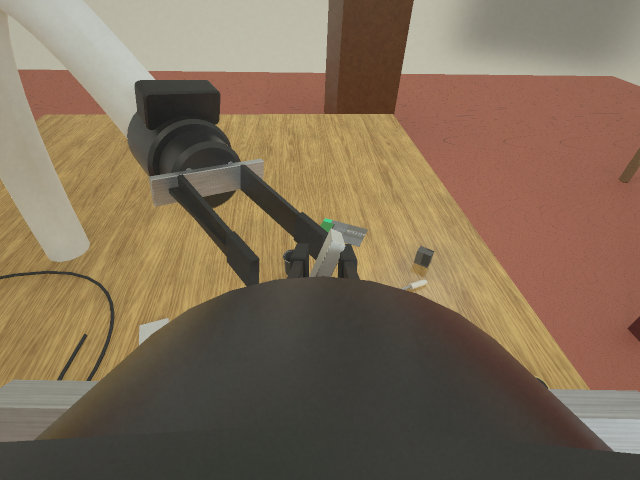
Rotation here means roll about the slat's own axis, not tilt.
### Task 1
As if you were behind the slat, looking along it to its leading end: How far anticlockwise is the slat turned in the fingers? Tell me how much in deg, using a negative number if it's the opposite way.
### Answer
-23

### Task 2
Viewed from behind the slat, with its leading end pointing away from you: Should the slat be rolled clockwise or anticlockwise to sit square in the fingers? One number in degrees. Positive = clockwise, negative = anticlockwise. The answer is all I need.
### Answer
-23
